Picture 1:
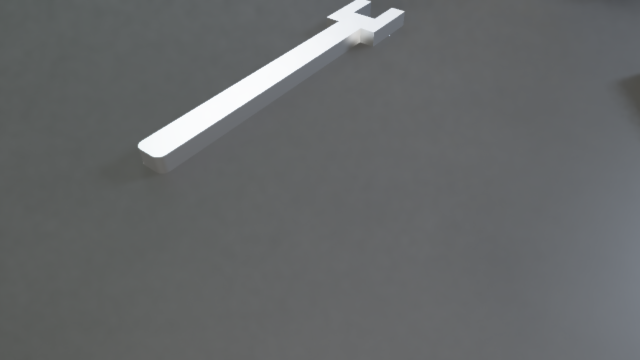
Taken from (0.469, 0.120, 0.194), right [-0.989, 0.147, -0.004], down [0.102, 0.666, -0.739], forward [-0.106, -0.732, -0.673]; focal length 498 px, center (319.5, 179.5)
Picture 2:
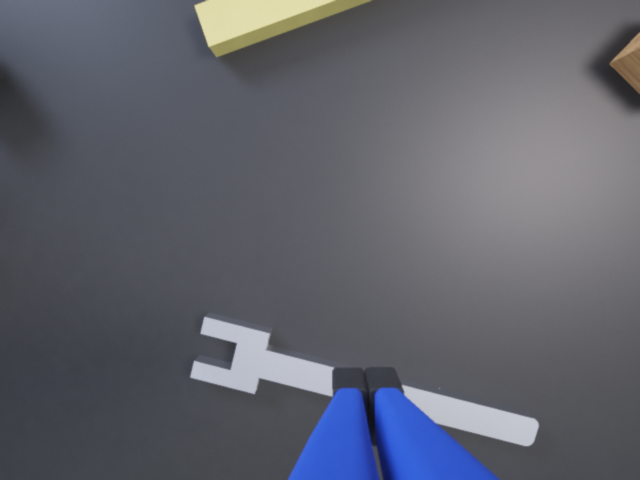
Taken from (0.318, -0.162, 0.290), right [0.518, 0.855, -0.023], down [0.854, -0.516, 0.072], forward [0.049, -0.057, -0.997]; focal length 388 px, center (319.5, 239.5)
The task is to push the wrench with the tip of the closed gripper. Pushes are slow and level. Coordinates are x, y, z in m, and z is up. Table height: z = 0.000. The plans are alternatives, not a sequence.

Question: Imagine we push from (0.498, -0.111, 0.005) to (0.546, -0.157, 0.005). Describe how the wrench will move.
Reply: It slides, and turns clockwise by about 20° (seen from above).

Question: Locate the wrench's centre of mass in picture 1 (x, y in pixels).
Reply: (298, 64)

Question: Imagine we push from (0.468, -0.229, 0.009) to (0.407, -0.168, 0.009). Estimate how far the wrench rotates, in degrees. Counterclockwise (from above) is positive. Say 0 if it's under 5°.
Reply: 27

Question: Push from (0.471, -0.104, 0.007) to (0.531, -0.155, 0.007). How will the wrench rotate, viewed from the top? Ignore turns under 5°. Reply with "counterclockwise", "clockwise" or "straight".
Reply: clockwise

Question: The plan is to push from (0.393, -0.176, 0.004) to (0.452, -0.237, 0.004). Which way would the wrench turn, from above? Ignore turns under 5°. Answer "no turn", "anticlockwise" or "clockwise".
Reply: anticlockwise

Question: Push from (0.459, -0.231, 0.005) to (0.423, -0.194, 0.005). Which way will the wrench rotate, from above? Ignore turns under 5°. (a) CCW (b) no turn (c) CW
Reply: a

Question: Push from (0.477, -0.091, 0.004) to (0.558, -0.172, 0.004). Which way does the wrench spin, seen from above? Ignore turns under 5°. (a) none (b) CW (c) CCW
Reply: b

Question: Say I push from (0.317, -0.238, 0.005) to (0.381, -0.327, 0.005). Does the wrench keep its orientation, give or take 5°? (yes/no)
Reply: no

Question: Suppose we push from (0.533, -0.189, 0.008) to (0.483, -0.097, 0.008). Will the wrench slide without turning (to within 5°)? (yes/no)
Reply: no

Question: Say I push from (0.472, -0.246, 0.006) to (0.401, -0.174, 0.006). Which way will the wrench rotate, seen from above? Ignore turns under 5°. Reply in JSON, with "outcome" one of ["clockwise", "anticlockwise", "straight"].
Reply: {"outcome": "anticlockwise"}
